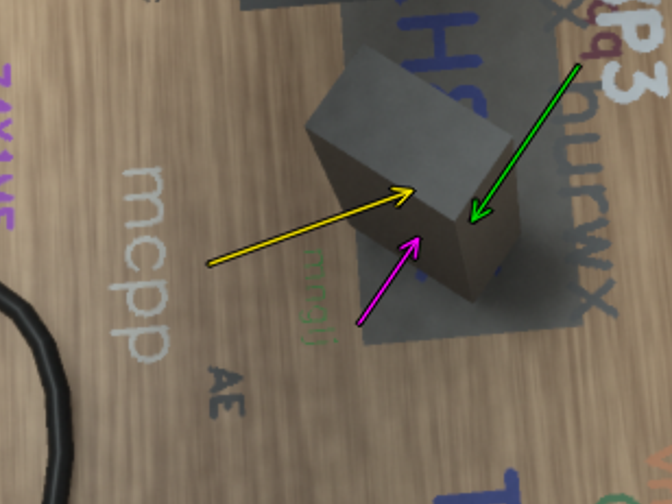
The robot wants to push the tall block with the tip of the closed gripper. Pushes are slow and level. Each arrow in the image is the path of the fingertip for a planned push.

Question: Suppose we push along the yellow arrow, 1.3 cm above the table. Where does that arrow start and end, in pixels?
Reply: From (209, 264) to (411, 190)

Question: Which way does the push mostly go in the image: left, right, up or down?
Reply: right

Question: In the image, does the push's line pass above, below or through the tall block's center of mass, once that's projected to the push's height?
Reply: Above it

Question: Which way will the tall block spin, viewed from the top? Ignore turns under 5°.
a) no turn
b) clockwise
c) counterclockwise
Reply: b
